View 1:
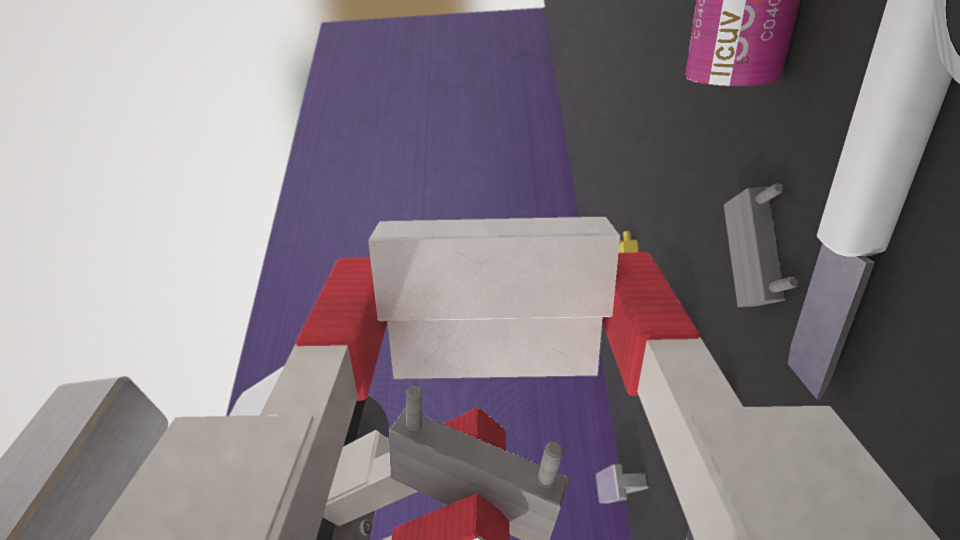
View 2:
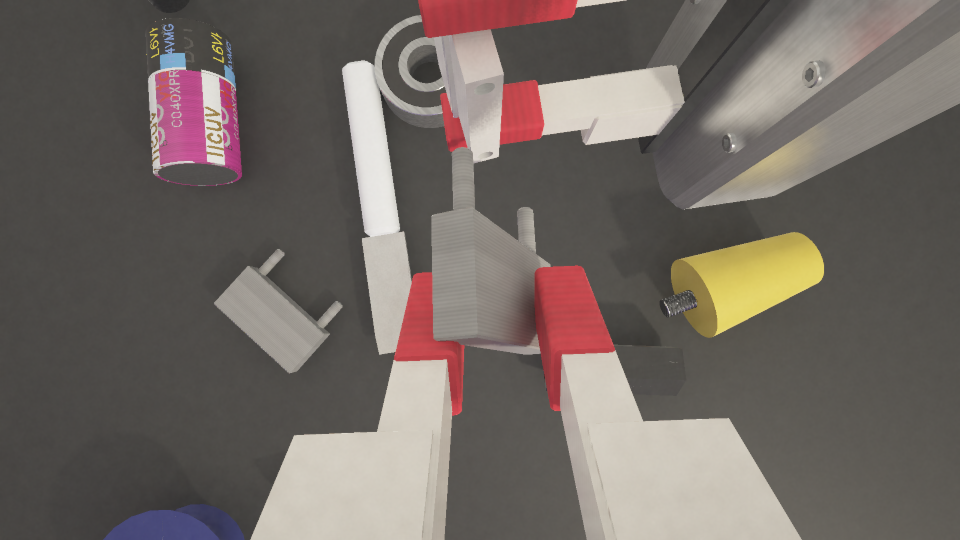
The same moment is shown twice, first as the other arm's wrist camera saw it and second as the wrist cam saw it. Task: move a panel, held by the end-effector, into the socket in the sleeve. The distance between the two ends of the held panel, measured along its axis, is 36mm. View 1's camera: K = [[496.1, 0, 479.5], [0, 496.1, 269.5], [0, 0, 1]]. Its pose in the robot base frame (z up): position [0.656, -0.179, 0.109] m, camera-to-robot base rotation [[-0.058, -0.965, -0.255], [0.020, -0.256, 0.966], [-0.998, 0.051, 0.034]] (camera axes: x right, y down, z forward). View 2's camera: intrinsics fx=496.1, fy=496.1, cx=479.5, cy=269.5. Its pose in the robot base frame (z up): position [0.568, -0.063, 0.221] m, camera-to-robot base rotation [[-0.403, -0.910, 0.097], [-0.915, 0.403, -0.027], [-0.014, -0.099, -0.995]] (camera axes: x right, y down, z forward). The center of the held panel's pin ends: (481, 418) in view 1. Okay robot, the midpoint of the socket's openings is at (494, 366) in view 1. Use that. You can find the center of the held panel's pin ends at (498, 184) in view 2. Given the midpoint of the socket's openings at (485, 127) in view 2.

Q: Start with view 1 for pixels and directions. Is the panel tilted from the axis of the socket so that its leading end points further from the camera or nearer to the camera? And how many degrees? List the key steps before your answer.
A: Leading end at (481, 418)
30 mm back along its center line: (472, 489)
If it were straight, that would be at (483, 512)
The difference has a component of 20.8 px further from the camera
At about 3.17 px/mm, that's 20.8 / 3.17 = 6.6 mm
Its rear end leans asin(6.6 / 30) = 13° that way, so its leading end points nearer to the camera
Answer: Nearer, 13 degrees
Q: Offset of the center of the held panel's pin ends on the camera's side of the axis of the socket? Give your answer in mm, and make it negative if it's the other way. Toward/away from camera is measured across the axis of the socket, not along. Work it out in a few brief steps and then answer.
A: View 1: leading end at (481, 418), socket at (494, 366)
View 2: leading end at (498, 184), socket at (485, 127)
Let g be the gap along the axis, d the offset away from view 1's camera, and s the offset to the right in view 1
s ≈ -3.2 mm
In view 1 it looks 11.6 mm out along the axis: 0.82 g - 0.57 d - 0.01 s = 11.6
In view 2 it looks -0.7 mm across the axis (right is positive): -0.99 d - 0.11 s = -0.7
Solving: g = 14.8 mm, d = 1.1 mm
Answer: -1.1
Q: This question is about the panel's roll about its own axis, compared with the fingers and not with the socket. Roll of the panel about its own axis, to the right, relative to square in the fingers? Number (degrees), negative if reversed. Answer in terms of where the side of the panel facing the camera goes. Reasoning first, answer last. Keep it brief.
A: Across its leading end, its midline runs from (407, 387) to (563, 451)
Square in the fingers, that would run from (396, 413) to (565, 423)
So it's rolled about 23° to the left
Answer: -23
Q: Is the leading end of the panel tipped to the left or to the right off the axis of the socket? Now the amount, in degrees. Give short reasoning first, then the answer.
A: Leading end at (481, 418)
30 mm back along its center line: (472, 489)
If it were straight, that would be at (483, 512)
The difference has a component of 11.9 px to the left
At about 3.84 px/mm, that's 11.9 / 3.84 = 3.1 mm
Its rear end leans asin(3.1 / 30) = 6° that way, so its leading end points to the right
Answer: Right, 6 degrees
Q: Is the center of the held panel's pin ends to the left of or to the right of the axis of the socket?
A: Left
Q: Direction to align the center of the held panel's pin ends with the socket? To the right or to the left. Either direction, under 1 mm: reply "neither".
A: Right
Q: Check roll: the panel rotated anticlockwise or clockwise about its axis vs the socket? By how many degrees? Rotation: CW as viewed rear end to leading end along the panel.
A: Anticlockwise, 23 degrees
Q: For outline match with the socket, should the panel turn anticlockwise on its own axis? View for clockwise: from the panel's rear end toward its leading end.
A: No
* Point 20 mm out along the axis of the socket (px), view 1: (495, 439)
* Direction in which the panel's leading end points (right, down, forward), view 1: [0.08, -0.80, -0.59]
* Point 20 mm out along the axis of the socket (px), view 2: (508, 208)
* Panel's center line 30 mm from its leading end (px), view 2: (505, 319)
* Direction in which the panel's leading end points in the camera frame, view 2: [-0.04, -0.97, 0.24]
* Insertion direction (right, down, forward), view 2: [-0.26, -0.96, 0.14]
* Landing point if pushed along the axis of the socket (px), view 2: (480, 122)
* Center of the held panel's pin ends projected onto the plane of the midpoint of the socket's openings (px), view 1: (480, 364)
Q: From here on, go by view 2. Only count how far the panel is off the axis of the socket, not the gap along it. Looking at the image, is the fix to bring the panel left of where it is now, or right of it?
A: The fix is to bring it right.
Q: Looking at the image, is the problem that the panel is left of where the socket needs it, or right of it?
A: It's left of it.
